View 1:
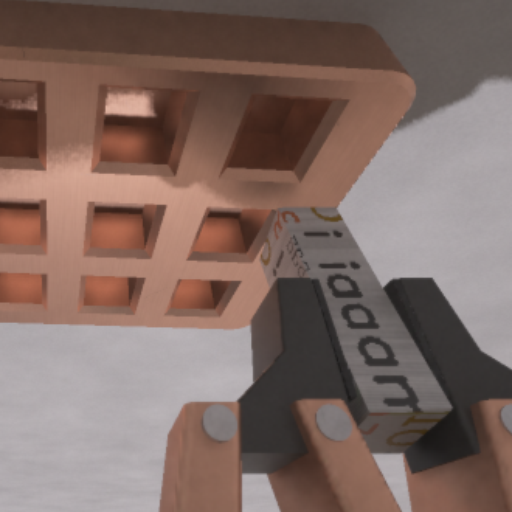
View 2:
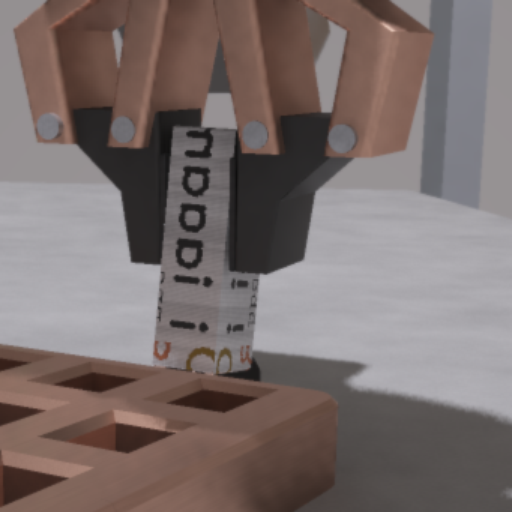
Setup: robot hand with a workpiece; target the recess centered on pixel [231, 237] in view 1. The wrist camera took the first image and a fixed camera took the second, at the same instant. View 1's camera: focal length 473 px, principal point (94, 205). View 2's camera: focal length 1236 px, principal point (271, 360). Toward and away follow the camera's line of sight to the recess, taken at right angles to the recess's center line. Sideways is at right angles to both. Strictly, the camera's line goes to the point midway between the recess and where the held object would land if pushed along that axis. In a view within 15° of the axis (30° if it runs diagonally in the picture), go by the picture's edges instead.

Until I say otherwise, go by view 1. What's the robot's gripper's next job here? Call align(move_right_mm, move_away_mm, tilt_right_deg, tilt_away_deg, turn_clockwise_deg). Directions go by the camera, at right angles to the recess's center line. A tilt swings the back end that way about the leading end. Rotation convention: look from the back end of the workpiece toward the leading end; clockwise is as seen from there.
align(-13.7, 9.4, -4, 6, 4)

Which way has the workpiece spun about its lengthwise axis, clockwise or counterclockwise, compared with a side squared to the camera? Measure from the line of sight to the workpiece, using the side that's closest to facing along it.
clockwise
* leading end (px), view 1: (294, 233)
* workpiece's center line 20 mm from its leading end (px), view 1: (330, 311)
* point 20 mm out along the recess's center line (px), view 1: (248, 309)
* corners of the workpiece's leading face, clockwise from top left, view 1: (277, 206), (335, 205), (310, 257), (258, 258)
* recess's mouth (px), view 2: (120, 430)
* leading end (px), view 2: (202, 368)
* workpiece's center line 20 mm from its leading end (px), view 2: (212, 257)
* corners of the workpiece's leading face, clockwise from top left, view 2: (152, 366), (192, 361), (250, 369), (213, 375)
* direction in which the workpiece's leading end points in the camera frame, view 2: [-0.10, 0.99, 0.10]
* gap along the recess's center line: 9.4 mm
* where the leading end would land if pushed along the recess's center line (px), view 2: (201, 418)
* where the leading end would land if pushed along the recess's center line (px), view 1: (283, 200)
